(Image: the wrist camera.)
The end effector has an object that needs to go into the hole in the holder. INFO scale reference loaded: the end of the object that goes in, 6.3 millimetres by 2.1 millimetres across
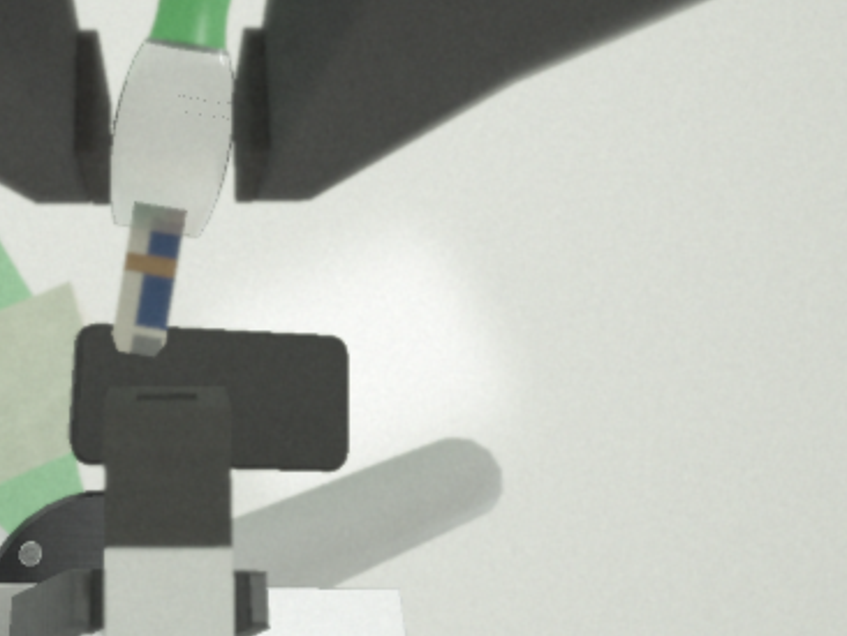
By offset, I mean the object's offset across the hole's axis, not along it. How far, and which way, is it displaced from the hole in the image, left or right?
4 mm left
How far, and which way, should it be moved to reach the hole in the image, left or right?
4 mm right
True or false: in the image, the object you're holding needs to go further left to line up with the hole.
False
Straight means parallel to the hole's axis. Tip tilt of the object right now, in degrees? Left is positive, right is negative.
+10.0°
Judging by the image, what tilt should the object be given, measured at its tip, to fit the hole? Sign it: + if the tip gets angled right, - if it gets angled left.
10.0°
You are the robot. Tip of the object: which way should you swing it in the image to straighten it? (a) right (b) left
a
